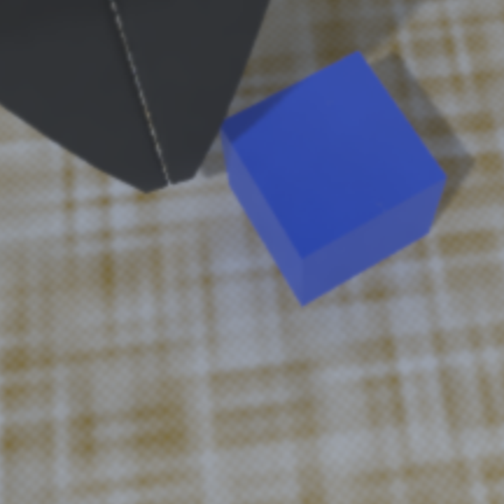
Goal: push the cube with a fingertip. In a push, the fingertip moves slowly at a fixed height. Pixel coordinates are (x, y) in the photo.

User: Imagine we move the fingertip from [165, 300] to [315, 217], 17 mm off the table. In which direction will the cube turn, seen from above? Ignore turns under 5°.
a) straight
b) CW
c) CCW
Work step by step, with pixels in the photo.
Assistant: In the photo, it goes mostly right.
The center of mass is at [329, 181]. Projected to the push's height, it's at [330, 171].
The push's line passes below the center of mass.
Pushing right, below the center of mass, turns it counterclockwise.
Answer: c
